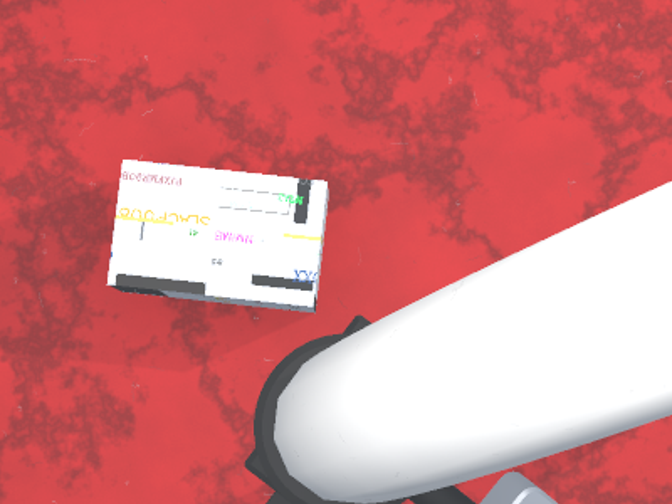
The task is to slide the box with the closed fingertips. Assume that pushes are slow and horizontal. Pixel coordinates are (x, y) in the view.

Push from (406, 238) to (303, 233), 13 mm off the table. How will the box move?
It slides along with almost no turn.
